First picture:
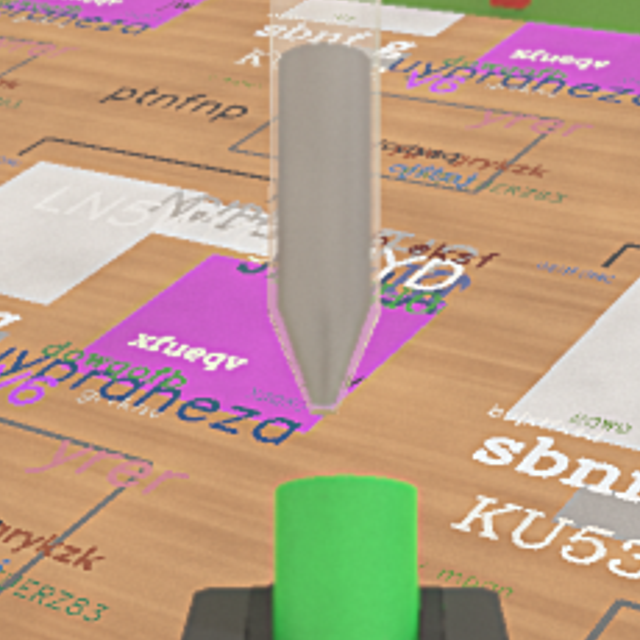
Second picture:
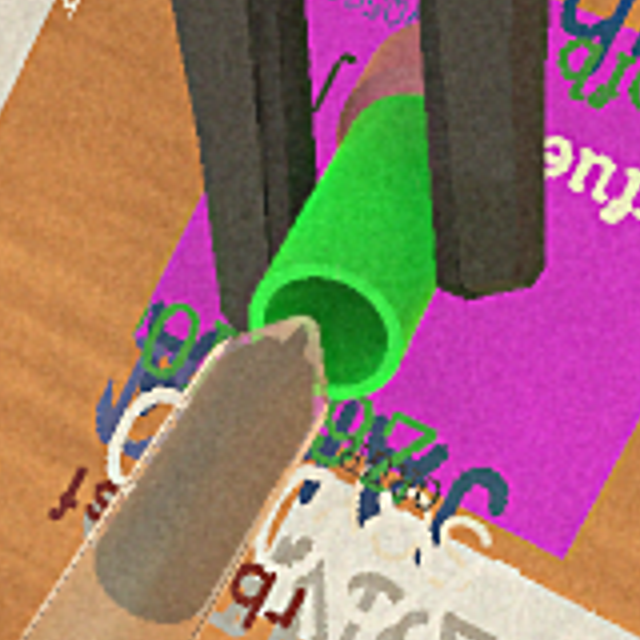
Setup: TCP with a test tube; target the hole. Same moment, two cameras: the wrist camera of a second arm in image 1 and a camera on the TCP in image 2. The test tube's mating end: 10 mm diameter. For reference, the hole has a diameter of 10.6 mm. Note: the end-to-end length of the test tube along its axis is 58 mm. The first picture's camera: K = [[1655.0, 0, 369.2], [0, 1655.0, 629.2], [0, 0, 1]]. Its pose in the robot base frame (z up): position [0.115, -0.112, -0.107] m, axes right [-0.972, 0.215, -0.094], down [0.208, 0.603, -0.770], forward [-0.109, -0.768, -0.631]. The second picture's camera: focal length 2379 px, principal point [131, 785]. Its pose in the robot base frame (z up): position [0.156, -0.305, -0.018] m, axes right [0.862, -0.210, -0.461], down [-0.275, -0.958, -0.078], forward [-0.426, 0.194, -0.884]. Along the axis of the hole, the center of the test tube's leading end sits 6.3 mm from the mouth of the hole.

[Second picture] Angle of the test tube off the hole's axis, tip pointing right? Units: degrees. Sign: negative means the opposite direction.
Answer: 2

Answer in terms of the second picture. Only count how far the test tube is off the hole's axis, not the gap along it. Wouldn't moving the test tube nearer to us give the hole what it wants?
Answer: No

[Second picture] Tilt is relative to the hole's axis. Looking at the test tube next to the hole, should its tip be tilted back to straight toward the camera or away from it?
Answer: Its tip should be tilted back toward the camera.

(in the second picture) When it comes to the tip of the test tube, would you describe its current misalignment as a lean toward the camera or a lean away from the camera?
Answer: Away
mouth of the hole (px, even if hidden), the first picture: [346, 491]
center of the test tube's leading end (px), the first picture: [323, 412]
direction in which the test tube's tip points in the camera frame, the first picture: [0.00, 1.00, -0.09]
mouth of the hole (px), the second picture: [325, 332]
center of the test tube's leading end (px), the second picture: [303, 329]
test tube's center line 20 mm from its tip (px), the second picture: [213, 474]
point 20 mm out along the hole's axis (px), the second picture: [245, 482]
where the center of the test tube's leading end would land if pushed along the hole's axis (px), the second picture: [328, 284]
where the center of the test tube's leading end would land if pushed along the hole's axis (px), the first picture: [323, 481]
